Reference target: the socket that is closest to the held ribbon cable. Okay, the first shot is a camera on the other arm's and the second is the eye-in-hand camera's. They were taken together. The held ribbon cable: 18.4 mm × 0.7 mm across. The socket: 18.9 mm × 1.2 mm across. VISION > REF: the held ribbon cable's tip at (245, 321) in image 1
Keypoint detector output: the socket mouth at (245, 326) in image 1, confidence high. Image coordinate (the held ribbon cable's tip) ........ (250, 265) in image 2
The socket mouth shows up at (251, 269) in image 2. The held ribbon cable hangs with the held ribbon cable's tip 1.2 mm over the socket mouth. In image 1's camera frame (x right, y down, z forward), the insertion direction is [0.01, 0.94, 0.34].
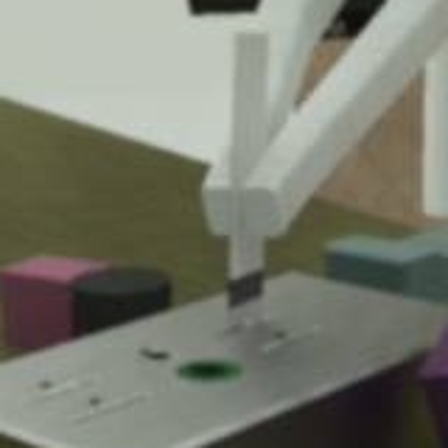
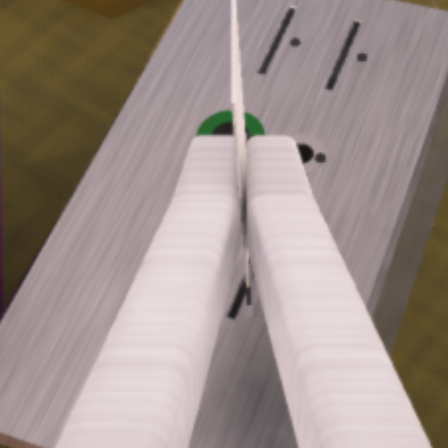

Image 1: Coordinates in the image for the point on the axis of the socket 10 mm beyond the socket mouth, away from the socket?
(245, 280)
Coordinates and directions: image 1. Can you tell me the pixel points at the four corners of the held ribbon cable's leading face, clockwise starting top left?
(227, 328), (259, 314), (262, 314), (231, 328)
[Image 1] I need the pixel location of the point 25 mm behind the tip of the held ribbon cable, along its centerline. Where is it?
(248, 200)
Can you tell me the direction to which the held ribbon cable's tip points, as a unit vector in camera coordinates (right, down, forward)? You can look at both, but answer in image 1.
[-0.02, 0.97, 0.23]
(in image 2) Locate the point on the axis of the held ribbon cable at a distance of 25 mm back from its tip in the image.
(243, 182)
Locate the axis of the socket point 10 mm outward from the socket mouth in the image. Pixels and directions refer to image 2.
(247, 232)
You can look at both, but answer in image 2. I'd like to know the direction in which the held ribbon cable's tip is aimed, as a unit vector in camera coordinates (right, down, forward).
[0.06, 0.67, 0.74]
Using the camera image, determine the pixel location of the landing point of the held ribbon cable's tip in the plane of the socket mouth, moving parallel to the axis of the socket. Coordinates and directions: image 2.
(250, 269)
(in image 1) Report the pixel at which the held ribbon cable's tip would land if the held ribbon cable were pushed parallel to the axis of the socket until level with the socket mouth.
(245, 326)
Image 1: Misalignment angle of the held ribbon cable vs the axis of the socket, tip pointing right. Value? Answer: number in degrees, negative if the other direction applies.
-2
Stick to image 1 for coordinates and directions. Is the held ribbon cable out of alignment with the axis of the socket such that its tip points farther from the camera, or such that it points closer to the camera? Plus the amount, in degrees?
7° closer
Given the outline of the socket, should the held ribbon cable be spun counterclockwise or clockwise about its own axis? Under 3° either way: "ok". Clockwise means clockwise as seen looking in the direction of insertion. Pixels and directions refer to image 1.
clockwise
